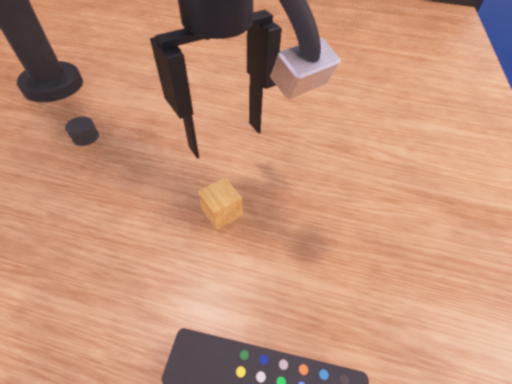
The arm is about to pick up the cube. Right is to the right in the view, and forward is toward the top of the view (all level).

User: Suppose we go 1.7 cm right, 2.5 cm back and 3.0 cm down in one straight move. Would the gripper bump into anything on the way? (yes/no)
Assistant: yes
